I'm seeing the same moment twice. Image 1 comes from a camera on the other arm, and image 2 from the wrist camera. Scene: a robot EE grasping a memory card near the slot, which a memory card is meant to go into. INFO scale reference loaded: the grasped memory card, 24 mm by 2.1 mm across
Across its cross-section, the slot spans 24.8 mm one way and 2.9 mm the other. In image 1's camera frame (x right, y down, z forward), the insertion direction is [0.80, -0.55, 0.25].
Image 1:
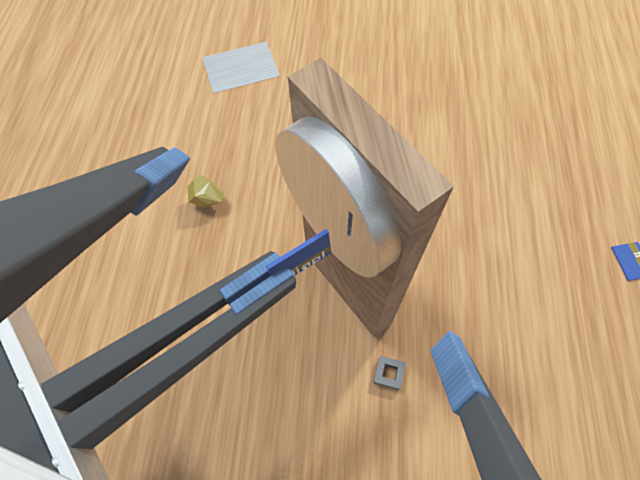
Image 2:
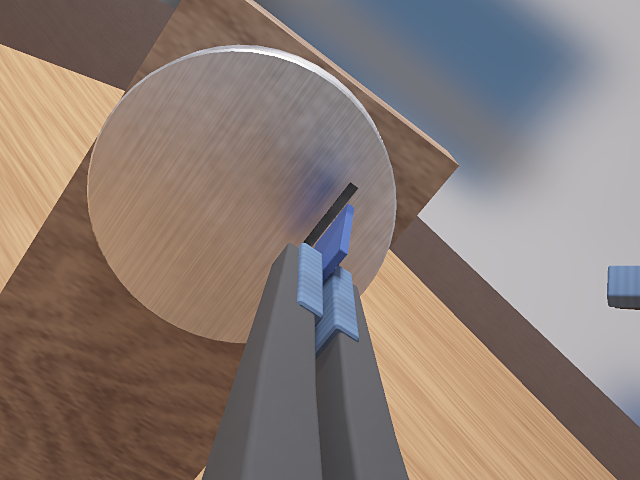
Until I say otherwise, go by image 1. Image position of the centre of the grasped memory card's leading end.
(329, 241)
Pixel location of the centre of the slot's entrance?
(349, 225)
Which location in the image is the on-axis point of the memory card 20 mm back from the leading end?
(293, 263)
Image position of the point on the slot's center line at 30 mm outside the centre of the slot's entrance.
(298, 260)
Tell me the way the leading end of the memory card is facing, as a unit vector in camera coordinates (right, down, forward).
[0.84, -0.52, 0.17]
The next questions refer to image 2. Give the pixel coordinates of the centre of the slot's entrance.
(327, 218)
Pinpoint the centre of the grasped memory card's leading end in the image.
(324, 239)
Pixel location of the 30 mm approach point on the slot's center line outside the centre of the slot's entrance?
(329, 259)
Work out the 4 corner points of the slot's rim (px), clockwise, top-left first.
(350, 182), (358, 188), (306, 254), (298, 248)
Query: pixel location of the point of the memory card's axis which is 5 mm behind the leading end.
(322, 245)
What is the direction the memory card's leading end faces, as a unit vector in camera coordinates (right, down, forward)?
[0.09, -0.37, 0.92]
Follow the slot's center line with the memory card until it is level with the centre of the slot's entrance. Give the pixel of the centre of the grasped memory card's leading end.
(323, 223)
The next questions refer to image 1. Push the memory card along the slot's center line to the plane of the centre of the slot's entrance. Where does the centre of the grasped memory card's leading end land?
(349, 227)
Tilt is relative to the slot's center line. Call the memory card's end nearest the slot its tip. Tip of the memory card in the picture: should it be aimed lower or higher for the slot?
higher
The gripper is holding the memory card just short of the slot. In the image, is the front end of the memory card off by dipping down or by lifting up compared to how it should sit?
down
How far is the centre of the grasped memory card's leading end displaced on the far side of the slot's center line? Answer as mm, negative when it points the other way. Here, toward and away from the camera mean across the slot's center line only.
1.7
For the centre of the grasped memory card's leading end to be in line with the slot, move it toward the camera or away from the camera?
Toward
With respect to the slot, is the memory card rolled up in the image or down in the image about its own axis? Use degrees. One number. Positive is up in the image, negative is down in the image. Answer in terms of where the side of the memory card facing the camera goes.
1
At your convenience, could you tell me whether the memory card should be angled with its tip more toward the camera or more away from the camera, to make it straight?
Away
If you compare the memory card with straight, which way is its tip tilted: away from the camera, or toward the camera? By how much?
Toward the camera, 5 degrees
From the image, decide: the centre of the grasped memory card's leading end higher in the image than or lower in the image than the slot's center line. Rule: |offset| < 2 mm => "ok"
ok
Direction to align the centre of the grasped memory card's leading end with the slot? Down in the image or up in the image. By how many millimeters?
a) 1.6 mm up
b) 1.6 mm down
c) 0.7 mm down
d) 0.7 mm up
d
